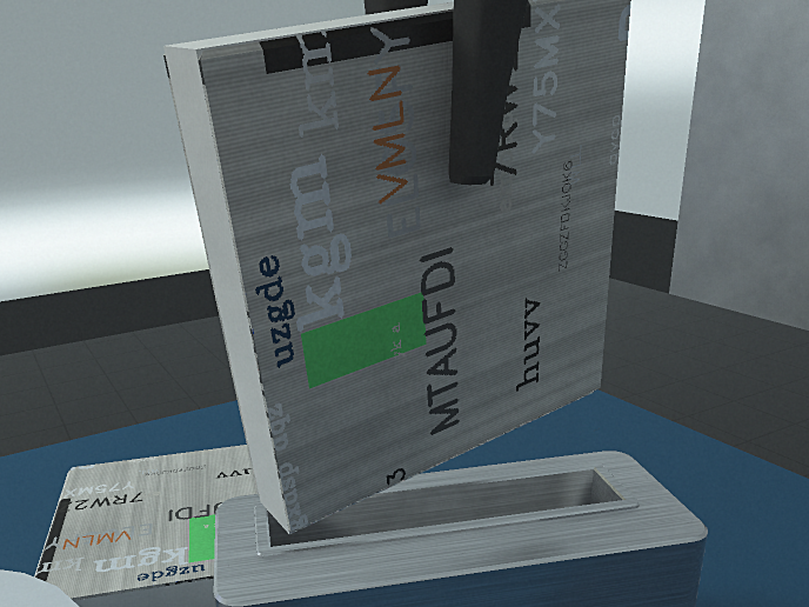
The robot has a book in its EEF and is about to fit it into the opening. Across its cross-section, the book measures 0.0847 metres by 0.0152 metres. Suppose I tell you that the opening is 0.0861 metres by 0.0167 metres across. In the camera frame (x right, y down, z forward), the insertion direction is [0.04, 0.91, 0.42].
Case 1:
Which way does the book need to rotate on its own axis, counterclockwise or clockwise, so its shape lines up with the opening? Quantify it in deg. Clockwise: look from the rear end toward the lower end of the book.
22° clockwise
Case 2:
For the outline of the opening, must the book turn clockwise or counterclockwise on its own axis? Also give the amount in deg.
22° clockwise
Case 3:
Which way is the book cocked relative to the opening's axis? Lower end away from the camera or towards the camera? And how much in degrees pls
8° away
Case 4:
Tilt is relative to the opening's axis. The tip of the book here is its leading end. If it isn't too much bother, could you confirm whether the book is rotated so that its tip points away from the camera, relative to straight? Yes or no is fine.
Yes
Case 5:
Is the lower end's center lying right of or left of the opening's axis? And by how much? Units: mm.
0 mm
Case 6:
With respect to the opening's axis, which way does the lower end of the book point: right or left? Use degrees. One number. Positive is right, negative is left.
2
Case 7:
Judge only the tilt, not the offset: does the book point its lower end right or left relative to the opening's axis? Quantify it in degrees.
2° right
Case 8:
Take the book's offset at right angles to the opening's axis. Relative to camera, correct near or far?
Far
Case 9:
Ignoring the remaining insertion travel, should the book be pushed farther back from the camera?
Yes.
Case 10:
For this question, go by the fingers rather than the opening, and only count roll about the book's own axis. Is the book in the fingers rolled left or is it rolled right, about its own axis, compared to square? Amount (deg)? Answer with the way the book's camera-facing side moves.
0°
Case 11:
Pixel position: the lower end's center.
[441, 442]
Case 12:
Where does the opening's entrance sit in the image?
[443, 503]
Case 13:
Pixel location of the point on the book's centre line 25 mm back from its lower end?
[436, 342]
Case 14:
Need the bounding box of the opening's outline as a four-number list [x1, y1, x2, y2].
[266, 467, 623, 545]
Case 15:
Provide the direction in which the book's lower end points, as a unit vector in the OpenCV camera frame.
[0.09, 0.84, 0.53]
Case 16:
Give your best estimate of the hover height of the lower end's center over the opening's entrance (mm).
21
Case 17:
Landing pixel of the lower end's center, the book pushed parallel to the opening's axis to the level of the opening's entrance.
[441, 520]
